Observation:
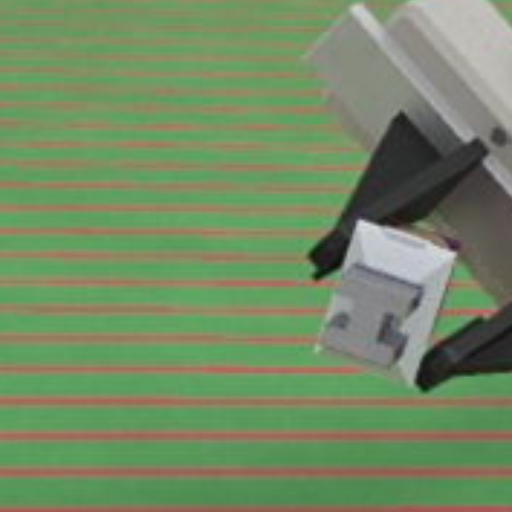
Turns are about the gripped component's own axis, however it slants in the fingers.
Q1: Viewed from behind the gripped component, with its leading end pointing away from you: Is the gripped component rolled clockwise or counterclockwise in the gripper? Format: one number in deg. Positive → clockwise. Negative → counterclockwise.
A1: 29
